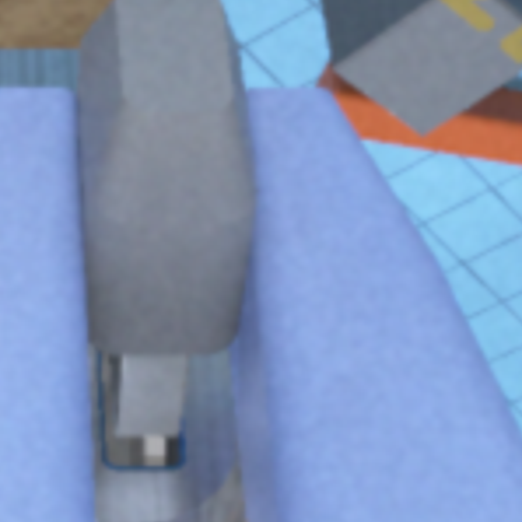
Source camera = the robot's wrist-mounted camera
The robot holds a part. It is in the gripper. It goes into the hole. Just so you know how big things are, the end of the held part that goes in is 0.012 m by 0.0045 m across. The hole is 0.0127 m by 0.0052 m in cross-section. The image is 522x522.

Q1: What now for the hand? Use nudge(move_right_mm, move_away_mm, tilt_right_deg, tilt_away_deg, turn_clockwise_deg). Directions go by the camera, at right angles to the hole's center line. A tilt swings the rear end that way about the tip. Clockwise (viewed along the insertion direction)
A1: nudge(0.0, -0.1, 0, 0, 0)

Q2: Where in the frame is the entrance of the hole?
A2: (139, 394)

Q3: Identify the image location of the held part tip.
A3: (141, 370)

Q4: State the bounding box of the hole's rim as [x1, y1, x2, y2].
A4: [99, 325, 182, 466]

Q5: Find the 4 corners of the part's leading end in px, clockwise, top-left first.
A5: (105, 306), (167, 306), (179, 438), (113, 438)

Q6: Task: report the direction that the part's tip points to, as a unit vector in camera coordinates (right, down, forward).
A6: [0.00, 0.68, 0.73]

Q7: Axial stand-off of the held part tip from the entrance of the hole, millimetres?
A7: 2 mm

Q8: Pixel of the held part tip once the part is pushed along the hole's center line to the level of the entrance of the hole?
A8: (139, 392)

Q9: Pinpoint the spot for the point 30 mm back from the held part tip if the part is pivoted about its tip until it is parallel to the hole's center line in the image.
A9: (172, 60)

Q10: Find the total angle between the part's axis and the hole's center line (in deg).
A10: 0.4°
